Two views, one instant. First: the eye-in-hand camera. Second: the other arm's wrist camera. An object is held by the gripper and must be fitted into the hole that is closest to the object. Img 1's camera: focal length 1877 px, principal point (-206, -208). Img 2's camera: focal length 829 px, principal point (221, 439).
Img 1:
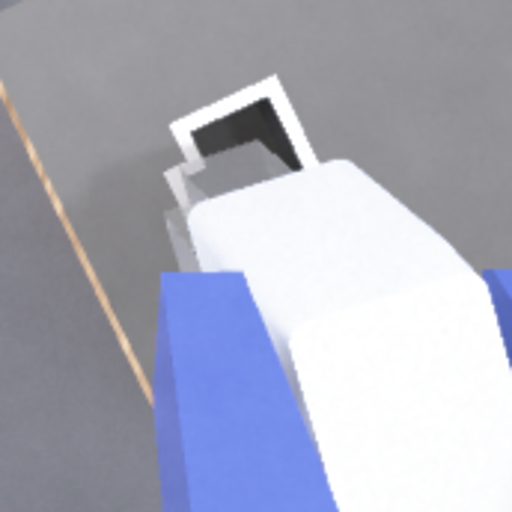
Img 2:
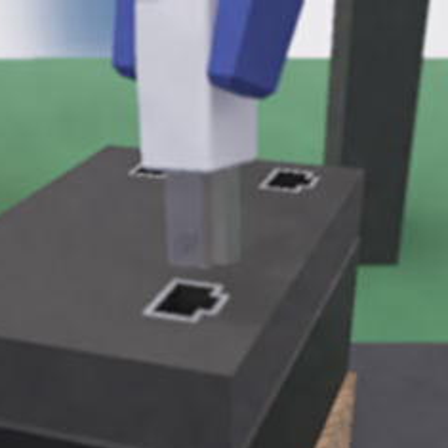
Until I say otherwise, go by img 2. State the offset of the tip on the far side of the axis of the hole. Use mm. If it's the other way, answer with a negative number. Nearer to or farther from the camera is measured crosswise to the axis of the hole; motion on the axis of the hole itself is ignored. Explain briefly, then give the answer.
Img 2: tip at (203, 259), hole at (184, 299)
Img 1: tip at (237, 220), hole at (261, 180)
Let g be the gap along the axis, d the offset away from img 2's camera, and s the offset to the right in img 2
s ≈ 3.4 mm
In img 2 it looks 6.4 mm out along the axis: 0.9 g + 0.43 d - 0.01 s = 6.4
In img 1 it looks 1.1 mm out along the axis: 0.24 g + 0.97 d + 0.08 s = 1.1
Solving: g = 7.6 mm, d = -1.0 mm
Final answer: -1.0

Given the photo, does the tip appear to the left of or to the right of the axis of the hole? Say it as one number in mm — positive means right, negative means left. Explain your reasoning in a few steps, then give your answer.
Tip at (203, 259), hole at (184, 299)
Gap along the axis ≈ 7.6 mm
Pushed straight in, it lands at (204, 301)
Its miss has a component of 20.1 px right
Scale that way ≈ 5.85 px/mm
Offset = 20.1 / 5.85 = 3.4 mm
Final answer: 3.4

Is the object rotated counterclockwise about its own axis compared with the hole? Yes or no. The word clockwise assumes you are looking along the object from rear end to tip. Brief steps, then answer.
Across its tip, its midline runs from (180, 257) to (227, 262)
Matched to the hole, that would run from (178, 258) to (228, 261)
So it's rolled about 9° clockwise
Final answer: No

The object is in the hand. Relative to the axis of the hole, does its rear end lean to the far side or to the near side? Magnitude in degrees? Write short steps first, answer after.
If it were straight, the object would be seen about 67° from end-on
It's seen about 76° from end-on
Its rear end leans 76 - 67 = 9° to the far side, so its tip points to the near side
Final answer: 9° to the far side
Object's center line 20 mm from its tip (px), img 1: (320, 312)
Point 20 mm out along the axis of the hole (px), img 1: (308, 231)
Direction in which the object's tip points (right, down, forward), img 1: [-0.04, -0.08, 1.00]
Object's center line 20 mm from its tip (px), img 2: (199, 131)
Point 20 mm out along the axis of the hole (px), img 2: (180, 183)
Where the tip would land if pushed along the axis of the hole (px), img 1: (223, 201)

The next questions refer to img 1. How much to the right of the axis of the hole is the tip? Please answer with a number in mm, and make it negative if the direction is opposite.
-3.1

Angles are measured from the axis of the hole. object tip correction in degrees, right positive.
7

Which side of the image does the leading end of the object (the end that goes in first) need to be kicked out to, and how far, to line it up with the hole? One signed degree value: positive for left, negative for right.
-7°
